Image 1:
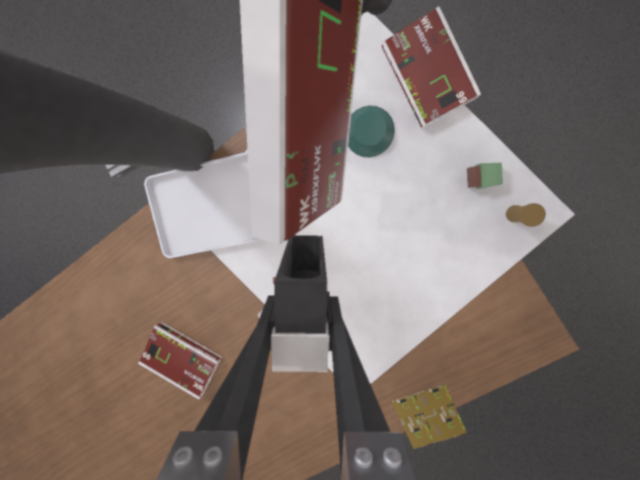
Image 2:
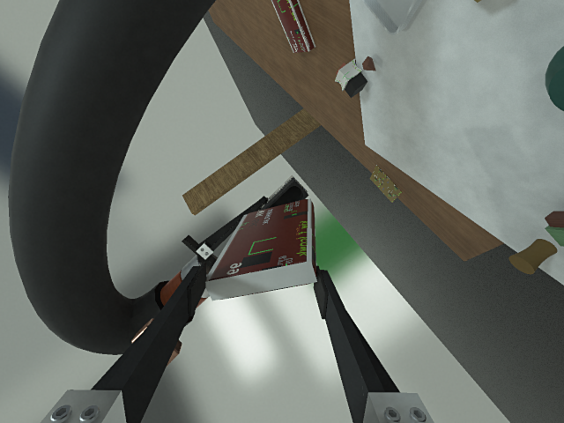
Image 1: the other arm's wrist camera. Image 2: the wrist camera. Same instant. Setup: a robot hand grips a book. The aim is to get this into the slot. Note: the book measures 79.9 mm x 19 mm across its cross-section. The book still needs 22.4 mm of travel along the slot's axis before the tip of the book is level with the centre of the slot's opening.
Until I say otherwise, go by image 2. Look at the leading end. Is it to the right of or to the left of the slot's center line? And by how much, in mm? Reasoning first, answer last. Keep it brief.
Leading end at [279, 213], slot at [276, 212]
Gap along the axis ≈ 22.4 mm
Pushed straight in, it lands at [278, 209]
Its miss has a component of 2.8 px to the right
Scale that way ≈ 0.82 px/mm
Offset = 2.8 / 0.82 = 3.4 mm
=> right, 3.4 mm
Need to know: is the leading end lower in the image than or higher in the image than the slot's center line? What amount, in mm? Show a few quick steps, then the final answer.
Leading end at [279, 213], slot at [276, 212]
Gap along the axis ≈ 22.4 mm
Pushed straight in, it lands at [278, 209]
Its miss has a component of 2.8 px toward the top of the picture
Scale that way ≈ 0.8 px/mm
Offset = 2.8 / 0.8 = 3.5 mm
=> higher, 3.5 mm
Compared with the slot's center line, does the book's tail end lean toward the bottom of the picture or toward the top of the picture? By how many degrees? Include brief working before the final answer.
Leading end at [279, 213]
50 mm back along its center line: [273, 234]
If it were straight, that would be at [279, 225]
The difference has a component of 8.5 px toward the bottom of the picture
At about 1.01 px/mm, that's 8.5 / 1.01 = 8.4 mm
Its tail end leans asin(8.4 / 50) = 10° that way, so its leading end points toward the top of the picture
=> down, 10°
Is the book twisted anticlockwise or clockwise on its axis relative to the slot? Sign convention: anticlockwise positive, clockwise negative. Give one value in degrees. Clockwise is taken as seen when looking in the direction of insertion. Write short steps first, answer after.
Across its leading end, its midline runs from [246, 221] to [313, 205]
Matched to the slot, that would run from [255, 234] to [305, 191]
So it's rolled about 27° clockwise
=> -27
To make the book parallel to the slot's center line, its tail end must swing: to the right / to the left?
right
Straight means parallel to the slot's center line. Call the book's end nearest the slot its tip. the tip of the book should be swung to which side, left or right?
left
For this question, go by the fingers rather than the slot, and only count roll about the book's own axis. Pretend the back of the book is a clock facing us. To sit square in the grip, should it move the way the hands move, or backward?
It should move the way the hands move, 20°.
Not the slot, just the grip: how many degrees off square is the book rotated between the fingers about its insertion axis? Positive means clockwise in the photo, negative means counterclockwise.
-20°
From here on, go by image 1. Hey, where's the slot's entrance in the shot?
[304, 252]
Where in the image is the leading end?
[304, 215]
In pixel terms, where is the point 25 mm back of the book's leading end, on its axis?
[306, 175]
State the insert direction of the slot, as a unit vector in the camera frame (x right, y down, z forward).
[-0.03, 0.96, 0.27]
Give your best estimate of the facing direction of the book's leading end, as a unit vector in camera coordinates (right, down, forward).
[-0.06, 0.88, 0.46]
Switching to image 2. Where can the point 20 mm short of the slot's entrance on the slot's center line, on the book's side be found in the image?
[276, 216]
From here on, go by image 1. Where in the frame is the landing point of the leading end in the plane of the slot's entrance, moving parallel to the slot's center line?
[304, 250]
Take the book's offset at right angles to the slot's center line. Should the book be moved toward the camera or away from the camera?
toward the camera
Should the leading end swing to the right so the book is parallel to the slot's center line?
yes
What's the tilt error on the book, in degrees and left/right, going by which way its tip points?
2° left
